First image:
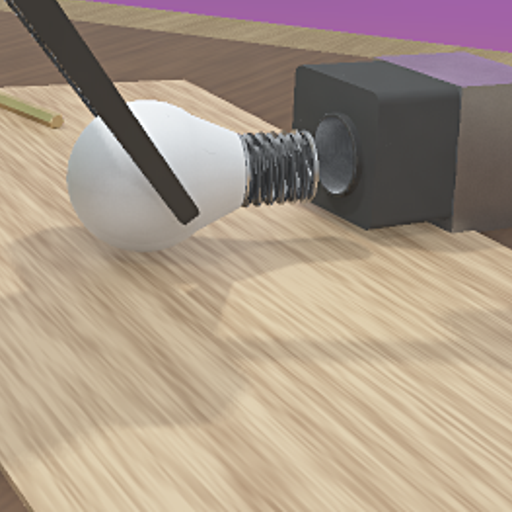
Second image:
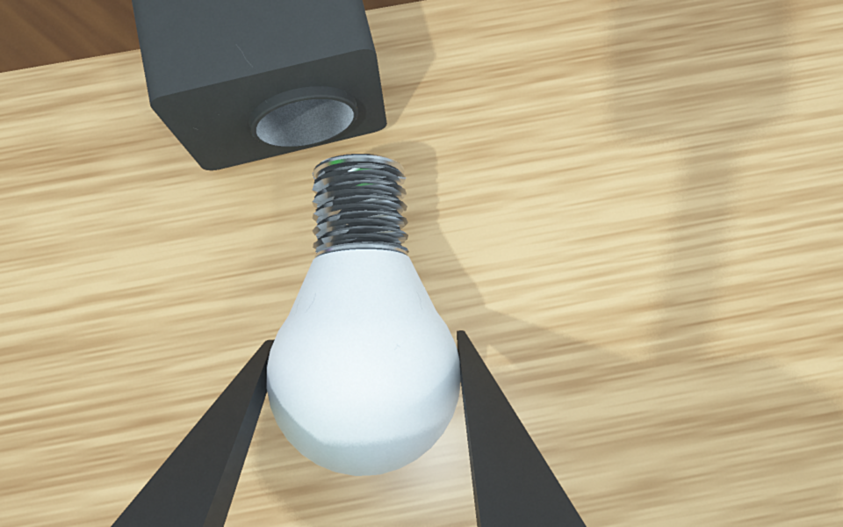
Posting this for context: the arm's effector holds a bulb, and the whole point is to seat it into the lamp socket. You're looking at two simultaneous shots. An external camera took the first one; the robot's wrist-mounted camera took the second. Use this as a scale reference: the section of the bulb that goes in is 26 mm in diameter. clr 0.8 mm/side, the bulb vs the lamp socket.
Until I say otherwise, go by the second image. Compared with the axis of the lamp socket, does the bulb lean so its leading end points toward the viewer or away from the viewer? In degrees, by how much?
1 degree toward
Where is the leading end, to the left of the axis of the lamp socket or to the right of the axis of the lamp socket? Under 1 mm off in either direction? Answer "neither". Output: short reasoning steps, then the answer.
Leading end at (358, 169), lamp socket at (305, 124)
Gap along the axis ≈ 17.1 mm
Pushed straight in, it lands at (345, 114)
Its miss has a component of 41.0 px to the right
Scale that way ≈ 3.58 px/mm
Offset = 41.0 / 3.58 = 11.5 mm
Final answer: right
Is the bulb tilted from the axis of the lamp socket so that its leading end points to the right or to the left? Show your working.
Leading end at (358, 169)
50 mm back along its center line: (363, 351)
If it were straight, that would be at (401, 345)
The difference has a component of 38.3 px to the left
At about 3.87 px/mm, that's 38.3 / 3.87 = 9.9 mm
Its tail end leans asin(9.9 / 50) = 11° that way, so its leading end points to the right
Final answer: right
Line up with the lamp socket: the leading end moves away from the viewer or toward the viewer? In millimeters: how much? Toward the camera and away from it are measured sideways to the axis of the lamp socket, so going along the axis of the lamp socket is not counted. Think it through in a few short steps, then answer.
The second image: leading end at (358, 169), lamp socket at (305, 124)
The first image: leading end at (308, 166), lamp socket at (333, 155)
Let g be the gap along the axis, d the offset away from the second image's camera, and s the offset to the right in the second image
s ≈ 11.4 mm
In the second image it looks 14.8 mm out along the axis: 0.9 g + 0.44 d - 0.01 s = 14.8
In the first image it looks 3.0 mm across the axis (down is positive): 0.95 d + 0.32 s = 3.0
Solving: g = 16.9 mm, d = -0.7 mm
Final answer: 0.7 mm away
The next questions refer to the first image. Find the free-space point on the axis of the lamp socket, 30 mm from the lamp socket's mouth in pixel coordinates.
(258, 162)
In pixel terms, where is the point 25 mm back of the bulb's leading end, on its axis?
(237, 170)
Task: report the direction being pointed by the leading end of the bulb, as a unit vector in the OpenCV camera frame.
[0.89, -0.02, 0.45]
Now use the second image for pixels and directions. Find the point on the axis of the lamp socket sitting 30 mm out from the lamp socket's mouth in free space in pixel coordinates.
(328, 223)
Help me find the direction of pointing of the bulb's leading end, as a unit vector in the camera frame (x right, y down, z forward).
[-0.05, -0.97, 0.23]
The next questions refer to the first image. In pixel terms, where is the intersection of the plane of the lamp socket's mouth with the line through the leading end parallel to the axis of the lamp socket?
(350, 161)
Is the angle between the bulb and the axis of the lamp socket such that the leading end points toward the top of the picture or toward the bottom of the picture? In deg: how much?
2 degrees down
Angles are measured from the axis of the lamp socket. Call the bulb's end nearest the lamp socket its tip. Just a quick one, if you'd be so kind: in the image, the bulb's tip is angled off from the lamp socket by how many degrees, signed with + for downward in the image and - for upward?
+2°
